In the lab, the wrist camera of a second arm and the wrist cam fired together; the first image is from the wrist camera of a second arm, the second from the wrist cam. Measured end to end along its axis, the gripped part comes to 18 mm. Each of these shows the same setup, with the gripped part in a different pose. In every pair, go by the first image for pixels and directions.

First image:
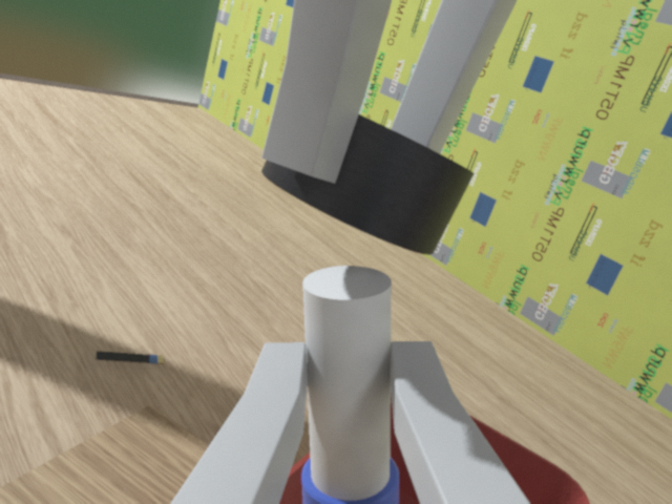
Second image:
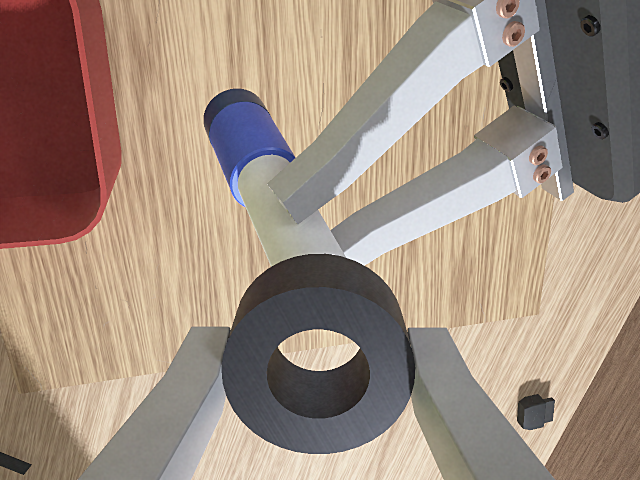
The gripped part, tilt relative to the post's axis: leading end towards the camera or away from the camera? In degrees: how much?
Towards, 9°

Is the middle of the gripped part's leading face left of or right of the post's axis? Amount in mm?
Right, 0.3 mm
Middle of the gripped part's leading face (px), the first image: x=347, y=211

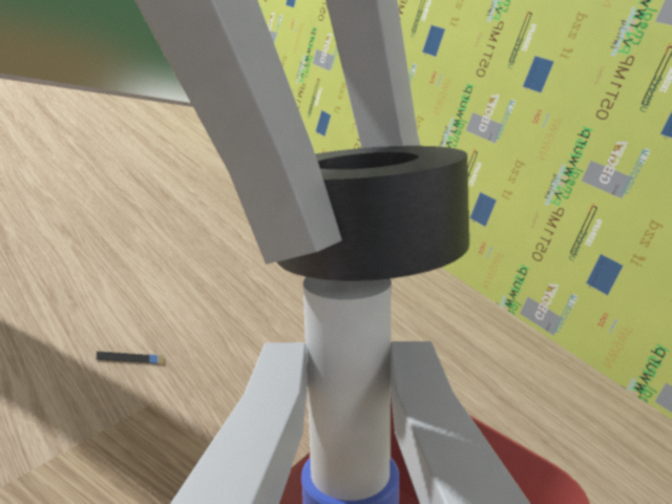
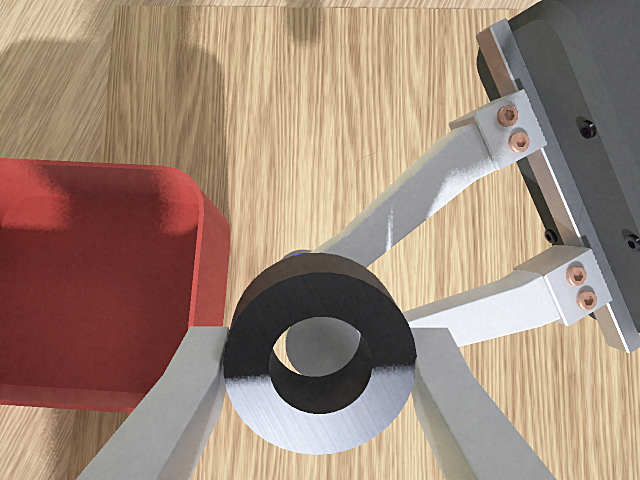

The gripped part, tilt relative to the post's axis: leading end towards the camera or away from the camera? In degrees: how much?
Towards, 3°

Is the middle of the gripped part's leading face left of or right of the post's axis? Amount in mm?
Right, 5.1 mm
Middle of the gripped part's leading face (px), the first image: x=371, y=248
